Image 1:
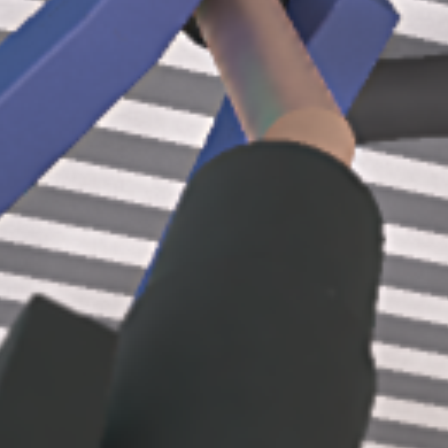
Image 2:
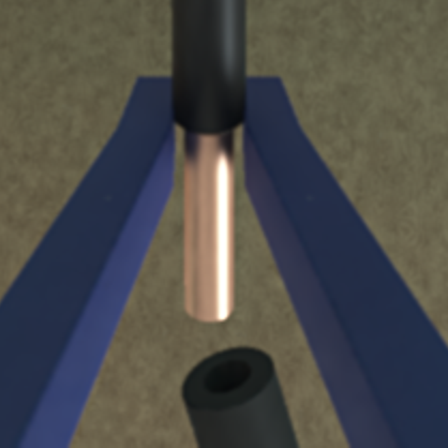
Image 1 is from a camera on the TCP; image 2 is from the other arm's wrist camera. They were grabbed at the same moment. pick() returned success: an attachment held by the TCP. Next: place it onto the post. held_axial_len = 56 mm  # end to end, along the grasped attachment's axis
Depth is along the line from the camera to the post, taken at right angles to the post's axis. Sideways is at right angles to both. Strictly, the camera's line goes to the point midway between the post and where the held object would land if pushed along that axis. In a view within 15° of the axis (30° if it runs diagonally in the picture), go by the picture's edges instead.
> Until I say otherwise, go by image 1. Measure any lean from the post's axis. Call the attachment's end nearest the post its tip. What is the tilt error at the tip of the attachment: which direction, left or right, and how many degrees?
Right, 15°
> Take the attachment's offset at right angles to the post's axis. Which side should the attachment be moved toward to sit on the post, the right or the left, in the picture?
right
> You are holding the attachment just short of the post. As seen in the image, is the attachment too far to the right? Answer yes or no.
No
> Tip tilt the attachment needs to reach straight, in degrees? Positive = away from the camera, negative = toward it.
-10°
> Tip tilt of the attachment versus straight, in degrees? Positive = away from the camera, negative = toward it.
+10°
